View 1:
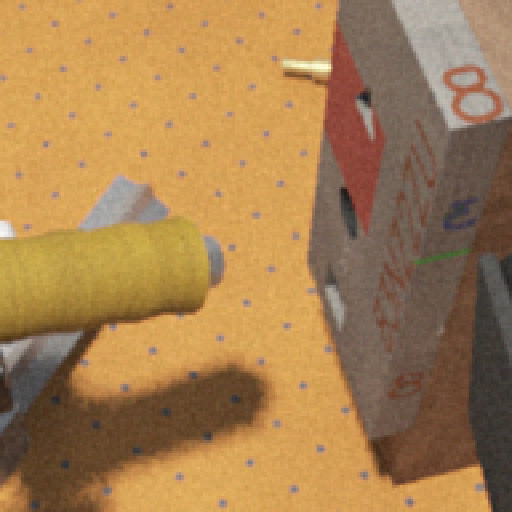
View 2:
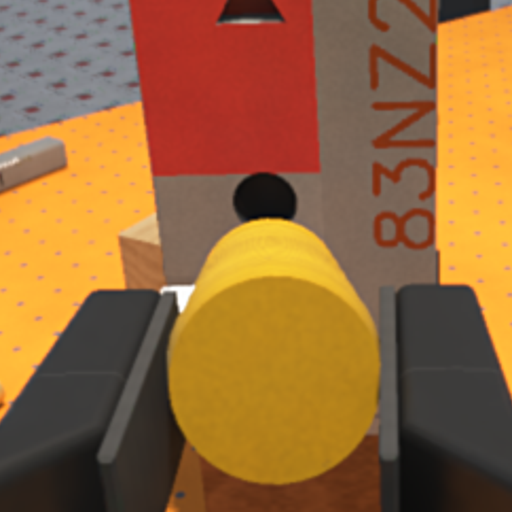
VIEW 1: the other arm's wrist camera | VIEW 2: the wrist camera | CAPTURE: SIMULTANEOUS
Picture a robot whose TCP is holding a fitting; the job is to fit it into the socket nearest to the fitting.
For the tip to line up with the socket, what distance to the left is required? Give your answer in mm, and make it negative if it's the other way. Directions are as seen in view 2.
+4

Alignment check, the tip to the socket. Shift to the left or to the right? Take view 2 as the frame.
Left

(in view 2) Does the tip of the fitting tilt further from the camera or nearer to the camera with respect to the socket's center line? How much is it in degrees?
21 degrees further

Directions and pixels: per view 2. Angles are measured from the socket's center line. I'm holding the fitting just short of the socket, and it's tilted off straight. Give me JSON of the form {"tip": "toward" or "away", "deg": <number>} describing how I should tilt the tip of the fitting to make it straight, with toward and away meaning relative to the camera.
{"tip": "toward", "deg": 21}

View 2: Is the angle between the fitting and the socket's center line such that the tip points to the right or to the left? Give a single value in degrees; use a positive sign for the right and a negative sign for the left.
-1

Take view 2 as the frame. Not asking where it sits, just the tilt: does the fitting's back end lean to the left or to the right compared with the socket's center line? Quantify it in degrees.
1 degree right

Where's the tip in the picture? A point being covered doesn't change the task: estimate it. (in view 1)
[212, 260]

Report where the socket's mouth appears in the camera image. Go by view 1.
[348, 213]

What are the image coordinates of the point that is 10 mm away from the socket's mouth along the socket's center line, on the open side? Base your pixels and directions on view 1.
[299, 223]

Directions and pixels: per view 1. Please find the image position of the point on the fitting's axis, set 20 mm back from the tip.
[117, 274]

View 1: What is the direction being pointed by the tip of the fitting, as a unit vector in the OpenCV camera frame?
[0.86, -0.13, 0.49]

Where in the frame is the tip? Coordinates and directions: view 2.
[270, 283]

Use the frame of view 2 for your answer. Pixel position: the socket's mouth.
[265, 202]

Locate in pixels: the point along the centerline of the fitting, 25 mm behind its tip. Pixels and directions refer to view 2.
[272, 311]

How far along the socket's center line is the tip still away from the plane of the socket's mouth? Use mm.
29 mm

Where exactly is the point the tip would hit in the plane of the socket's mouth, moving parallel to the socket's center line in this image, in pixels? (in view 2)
[287, 203]

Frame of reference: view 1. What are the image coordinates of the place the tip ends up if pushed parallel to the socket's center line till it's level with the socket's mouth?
[354, 228]

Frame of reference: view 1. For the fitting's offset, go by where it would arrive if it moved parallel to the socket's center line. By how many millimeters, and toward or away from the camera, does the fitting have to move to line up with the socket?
2 mm away from the camera.

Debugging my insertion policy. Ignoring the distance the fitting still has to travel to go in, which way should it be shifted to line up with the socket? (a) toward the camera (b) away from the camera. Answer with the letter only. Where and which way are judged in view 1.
b
